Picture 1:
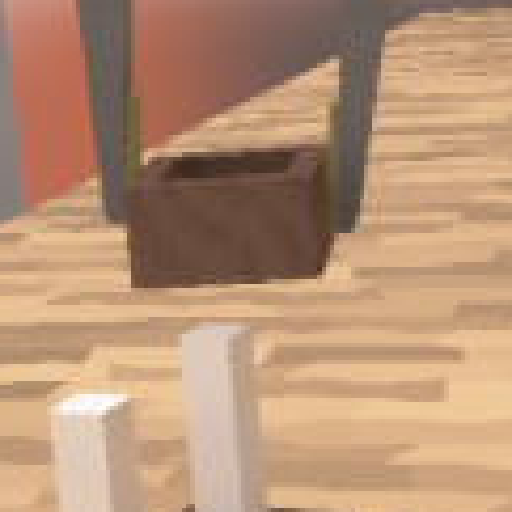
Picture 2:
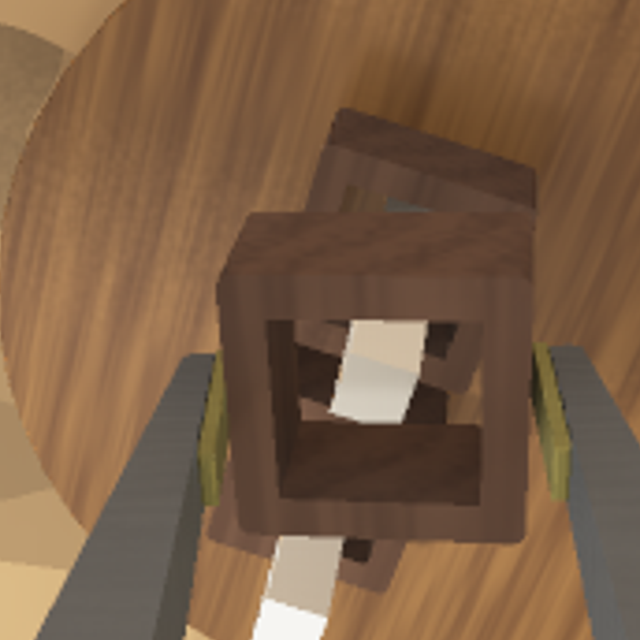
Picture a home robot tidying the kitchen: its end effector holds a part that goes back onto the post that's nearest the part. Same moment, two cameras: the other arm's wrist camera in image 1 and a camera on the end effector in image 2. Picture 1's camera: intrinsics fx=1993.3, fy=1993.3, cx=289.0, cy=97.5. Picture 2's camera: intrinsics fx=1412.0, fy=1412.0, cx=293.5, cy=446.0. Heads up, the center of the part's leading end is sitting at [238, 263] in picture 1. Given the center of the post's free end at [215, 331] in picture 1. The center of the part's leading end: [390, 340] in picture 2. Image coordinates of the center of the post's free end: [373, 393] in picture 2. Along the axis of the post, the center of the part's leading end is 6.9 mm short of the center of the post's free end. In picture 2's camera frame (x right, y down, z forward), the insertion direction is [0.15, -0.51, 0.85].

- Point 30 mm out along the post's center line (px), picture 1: [194, 105]
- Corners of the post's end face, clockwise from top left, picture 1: [178, 337], [203, 323], [251, 325], [227, 339]
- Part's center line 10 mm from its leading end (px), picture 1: [231, 190]
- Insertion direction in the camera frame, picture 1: [0.09, 0.99, 0.13]
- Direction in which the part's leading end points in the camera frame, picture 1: [0.09, 0.99, 0.14]
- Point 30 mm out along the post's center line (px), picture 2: [337, 574]
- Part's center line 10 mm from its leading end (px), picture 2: [379, 394]
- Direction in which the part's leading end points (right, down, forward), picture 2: [0.15, -0.52, 0.84]
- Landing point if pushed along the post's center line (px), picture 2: [397, 307]
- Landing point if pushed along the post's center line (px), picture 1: [243, 312]
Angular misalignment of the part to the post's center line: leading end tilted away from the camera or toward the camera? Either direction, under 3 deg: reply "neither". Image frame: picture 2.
neither
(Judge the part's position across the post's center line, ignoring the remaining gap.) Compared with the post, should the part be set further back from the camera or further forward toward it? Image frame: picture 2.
Further back
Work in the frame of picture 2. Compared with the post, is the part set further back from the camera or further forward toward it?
Further forward
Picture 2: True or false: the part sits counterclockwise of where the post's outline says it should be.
True.
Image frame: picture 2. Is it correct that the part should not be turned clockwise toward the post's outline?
No
